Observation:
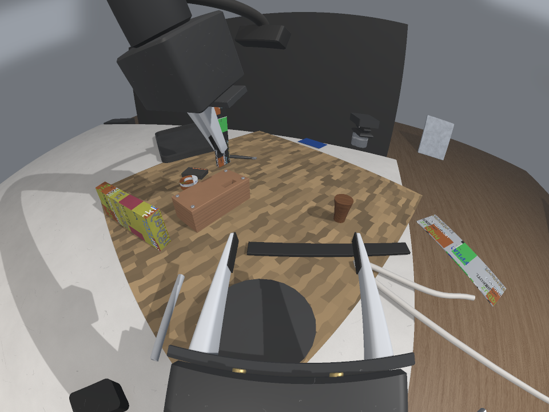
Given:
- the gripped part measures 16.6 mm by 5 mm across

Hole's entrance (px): (228, 183)
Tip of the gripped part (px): (223, 164)
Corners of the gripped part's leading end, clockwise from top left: (217, 166), (227, 161), (229, 162), (219, 167)
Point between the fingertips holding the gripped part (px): (221, 150)
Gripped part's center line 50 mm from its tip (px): (219, 122)
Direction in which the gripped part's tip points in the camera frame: [-0.01, 0.80, 0.60]
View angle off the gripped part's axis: 64 degrees
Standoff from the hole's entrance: 27 mm
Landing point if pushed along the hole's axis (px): (225, 185)
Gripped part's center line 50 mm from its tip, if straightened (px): (219, 121)
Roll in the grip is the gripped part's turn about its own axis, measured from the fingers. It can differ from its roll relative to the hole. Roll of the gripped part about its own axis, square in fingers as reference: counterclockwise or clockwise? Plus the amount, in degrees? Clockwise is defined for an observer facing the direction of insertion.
Unclear from this view: probably between 24 degrees clockwise and 9 degrees counterclockwise. I'd look again from closer, or from another side.
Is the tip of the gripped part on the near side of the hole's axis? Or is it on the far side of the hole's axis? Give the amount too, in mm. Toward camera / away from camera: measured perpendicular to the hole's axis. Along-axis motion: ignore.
Can't tell exactly from this view: probably between 8 mm to the near side and 2 mm to the far side. A closer look or another angle would help.
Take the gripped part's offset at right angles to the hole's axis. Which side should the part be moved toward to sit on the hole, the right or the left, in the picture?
right
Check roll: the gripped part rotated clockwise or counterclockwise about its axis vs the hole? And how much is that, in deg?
Hard to tell from this view: probably between 25 degrees clockwise and 7 degrees counterclockwise. I'd look again from closer, or from another side.
